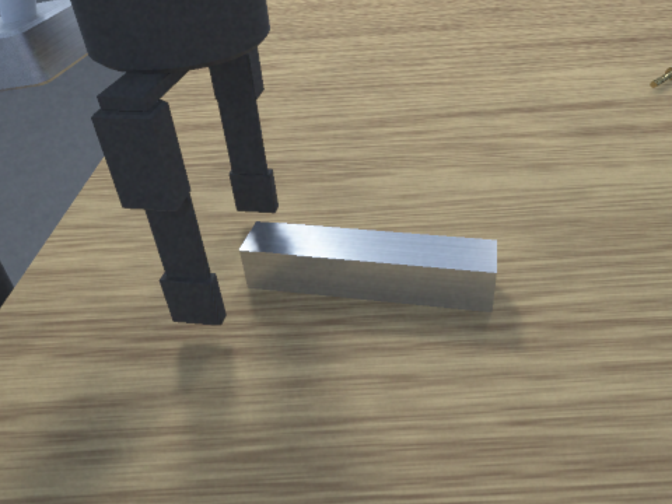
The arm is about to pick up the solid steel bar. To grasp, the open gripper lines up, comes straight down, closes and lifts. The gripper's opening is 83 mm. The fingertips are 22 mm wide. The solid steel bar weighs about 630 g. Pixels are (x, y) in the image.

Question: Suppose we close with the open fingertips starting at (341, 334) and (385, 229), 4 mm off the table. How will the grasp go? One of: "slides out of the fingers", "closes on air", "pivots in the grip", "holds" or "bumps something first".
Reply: holds
